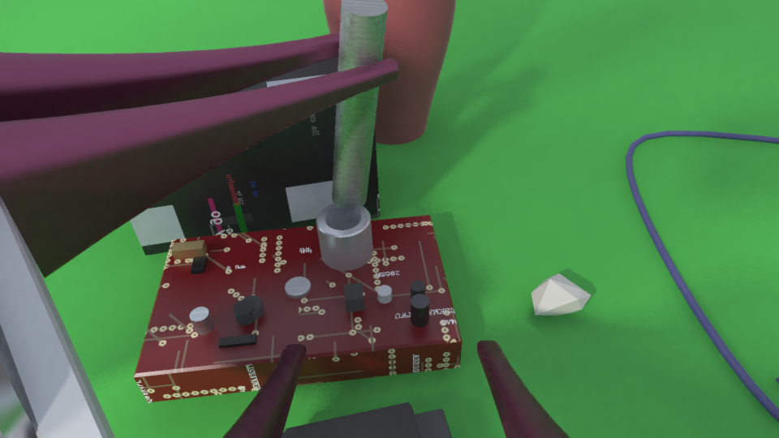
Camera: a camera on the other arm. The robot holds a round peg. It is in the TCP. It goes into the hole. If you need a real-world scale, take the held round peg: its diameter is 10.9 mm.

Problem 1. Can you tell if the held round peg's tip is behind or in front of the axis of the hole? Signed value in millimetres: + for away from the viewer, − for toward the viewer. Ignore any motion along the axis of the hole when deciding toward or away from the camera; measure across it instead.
7

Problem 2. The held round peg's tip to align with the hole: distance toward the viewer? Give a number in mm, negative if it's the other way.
7

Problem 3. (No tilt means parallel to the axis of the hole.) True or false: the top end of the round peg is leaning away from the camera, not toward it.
False

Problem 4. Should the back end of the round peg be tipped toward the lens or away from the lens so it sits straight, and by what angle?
Away from the lens, 7°

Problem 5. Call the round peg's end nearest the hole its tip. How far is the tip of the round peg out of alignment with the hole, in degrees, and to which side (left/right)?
7 degrees, left

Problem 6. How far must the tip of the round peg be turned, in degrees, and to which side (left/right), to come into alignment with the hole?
7 degrees, right

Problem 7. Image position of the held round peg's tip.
[349, 197]

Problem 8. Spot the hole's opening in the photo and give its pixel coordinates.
[343, 218]

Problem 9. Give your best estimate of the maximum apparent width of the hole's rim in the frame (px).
37 px

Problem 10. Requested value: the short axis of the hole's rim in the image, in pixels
23 px

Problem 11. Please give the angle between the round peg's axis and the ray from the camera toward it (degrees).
45°

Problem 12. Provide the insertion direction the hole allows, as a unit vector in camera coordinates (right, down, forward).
[0.03, 0.76, 0.65]

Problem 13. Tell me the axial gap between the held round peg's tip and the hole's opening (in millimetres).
2 mm

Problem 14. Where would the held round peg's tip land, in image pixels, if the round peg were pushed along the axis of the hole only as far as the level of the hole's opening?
[349, 202]

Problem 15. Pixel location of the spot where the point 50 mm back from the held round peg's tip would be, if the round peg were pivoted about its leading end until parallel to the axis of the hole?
[333, 45]
